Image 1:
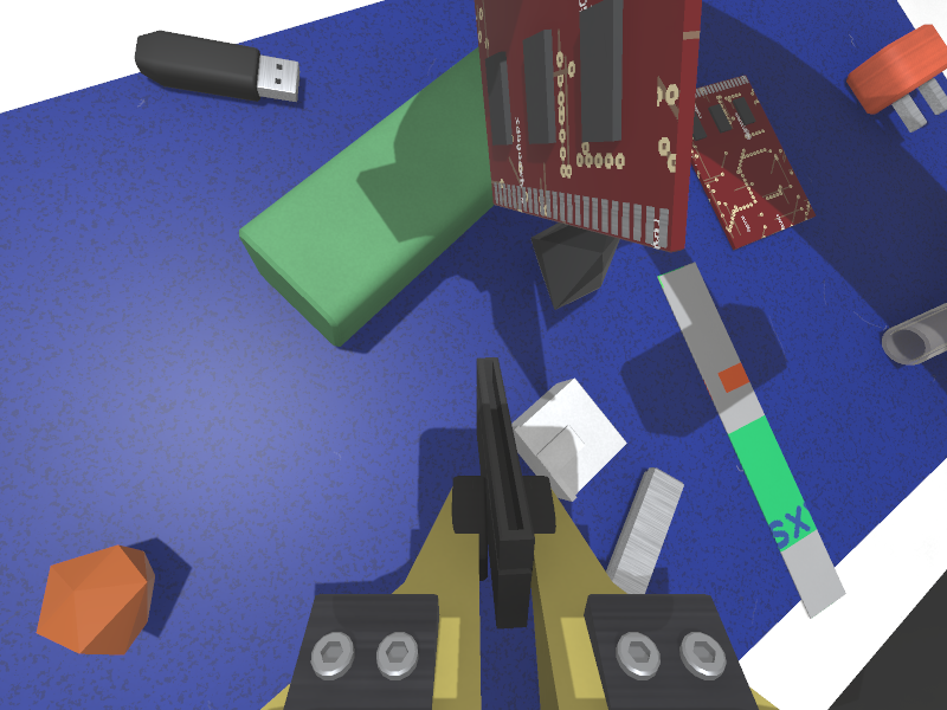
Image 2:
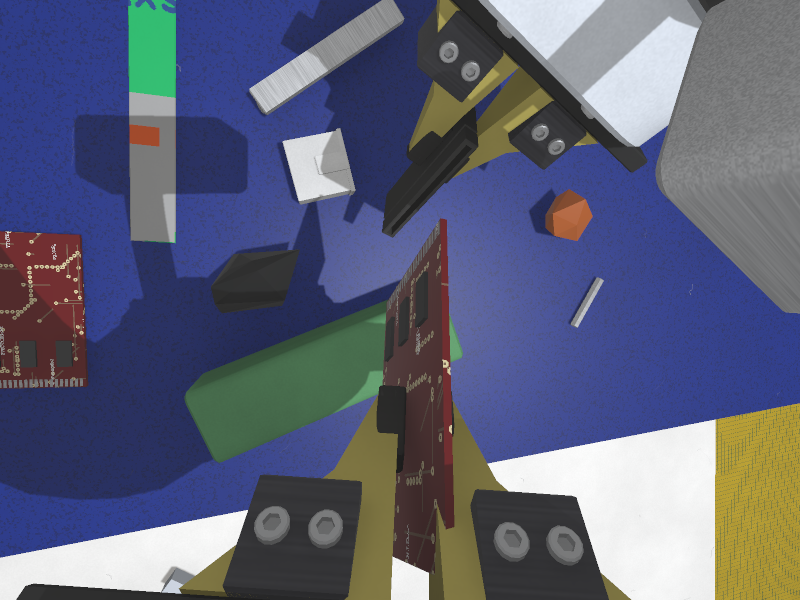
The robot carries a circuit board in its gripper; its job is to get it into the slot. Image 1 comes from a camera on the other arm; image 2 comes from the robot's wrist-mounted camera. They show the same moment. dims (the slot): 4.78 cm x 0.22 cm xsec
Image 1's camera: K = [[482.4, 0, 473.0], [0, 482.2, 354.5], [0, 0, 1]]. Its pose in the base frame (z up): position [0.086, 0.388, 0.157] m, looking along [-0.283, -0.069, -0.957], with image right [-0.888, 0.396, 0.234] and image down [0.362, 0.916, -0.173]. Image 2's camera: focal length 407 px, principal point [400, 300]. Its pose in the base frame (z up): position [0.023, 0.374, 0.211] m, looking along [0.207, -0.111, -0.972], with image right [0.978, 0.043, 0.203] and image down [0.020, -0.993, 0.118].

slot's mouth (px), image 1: [498, 425]
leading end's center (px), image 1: [559, 220]
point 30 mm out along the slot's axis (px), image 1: [503, 275]
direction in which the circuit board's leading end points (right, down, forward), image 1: [0.11, 0.90, 0.42]
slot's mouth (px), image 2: [424, 195]
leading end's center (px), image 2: [411, 267]
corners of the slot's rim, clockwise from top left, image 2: [466, 144], [471, 148], [391, 235], [386, 232]
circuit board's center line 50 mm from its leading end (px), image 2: [407, 457]
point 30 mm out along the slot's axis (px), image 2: [421, 260]
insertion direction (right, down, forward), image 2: [0.06, -0.82, 0.57]
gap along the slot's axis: 40 mm
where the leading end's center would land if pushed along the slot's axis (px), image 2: [417, 176]
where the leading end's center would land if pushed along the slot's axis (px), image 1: [540, 442]
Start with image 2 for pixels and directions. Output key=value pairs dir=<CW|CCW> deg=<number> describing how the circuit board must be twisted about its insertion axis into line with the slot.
dir=CW deg=15
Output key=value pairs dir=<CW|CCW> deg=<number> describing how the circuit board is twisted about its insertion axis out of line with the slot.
dir=CCW deg=15
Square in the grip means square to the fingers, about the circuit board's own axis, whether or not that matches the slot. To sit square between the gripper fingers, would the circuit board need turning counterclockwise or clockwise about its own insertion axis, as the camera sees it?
Counterclockwise
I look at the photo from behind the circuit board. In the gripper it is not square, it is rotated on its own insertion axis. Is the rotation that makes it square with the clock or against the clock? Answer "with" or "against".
against
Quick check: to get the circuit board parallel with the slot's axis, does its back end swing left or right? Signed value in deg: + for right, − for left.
-2
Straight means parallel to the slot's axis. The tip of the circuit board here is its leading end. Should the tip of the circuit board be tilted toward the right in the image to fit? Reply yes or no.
yes
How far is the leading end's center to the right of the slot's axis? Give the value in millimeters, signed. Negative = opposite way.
-3
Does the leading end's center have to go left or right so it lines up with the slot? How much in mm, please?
right, 3 mm
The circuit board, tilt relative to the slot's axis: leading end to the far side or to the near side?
near side
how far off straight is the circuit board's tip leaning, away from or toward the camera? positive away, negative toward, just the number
-8°
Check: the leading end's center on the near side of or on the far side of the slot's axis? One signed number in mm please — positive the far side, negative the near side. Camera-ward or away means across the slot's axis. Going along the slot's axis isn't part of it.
-8
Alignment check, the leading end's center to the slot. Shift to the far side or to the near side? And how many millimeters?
far side, 8 mm
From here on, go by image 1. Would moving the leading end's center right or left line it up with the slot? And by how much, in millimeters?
left, 8 mm
